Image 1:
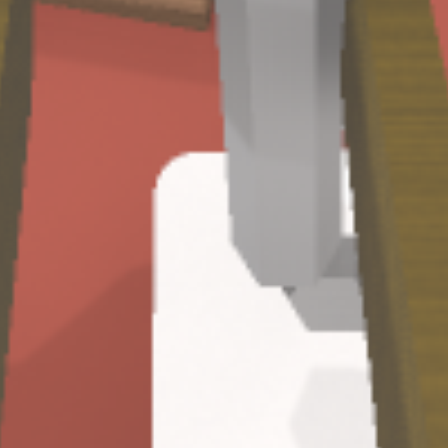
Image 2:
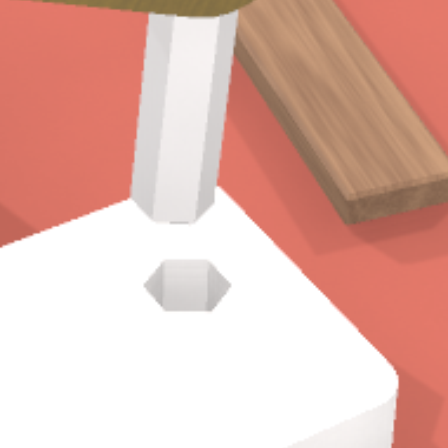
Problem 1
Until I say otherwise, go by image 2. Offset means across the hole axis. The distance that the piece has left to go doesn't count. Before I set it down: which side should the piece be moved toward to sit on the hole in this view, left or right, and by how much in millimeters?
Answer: Right, 2 millimeters

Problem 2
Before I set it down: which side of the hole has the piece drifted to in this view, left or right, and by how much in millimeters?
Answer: Left, 2 millimeters

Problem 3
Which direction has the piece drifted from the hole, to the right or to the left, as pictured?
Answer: It has drifted to the left.

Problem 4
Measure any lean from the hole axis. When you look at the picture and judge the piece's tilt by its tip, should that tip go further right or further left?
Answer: The tip should go further right.

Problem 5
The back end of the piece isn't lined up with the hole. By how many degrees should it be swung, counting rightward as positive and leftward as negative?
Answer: -4.2°

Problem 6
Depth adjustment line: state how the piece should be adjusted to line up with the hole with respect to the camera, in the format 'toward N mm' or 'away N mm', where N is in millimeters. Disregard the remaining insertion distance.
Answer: toward 4 mm

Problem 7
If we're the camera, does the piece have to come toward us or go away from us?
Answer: toward us

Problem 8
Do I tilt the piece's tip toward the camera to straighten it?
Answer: No.

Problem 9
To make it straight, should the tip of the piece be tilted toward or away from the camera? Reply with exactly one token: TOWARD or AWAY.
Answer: AWAY
